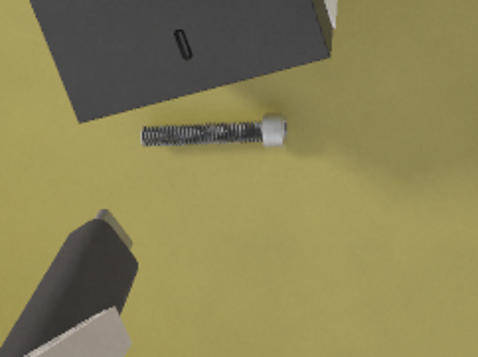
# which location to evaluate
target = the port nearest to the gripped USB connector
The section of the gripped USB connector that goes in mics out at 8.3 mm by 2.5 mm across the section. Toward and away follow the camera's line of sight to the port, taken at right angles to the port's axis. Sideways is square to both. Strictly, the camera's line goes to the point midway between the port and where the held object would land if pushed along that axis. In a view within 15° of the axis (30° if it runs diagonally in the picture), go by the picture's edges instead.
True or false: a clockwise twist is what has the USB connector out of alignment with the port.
False
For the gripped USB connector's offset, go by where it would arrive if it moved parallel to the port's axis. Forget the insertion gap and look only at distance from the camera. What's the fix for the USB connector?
Move it toward the camera.
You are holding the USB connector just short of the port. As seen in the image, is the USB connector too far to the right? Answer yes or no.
Yes
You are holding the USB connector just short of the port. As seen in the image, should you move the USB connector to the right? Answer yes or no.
No
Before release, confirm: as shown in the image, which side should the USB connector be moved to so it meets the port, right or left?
Left
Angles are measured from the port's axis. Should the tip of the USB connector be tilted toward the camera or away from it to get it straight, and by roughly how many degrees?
Toward the camera, 3.9°
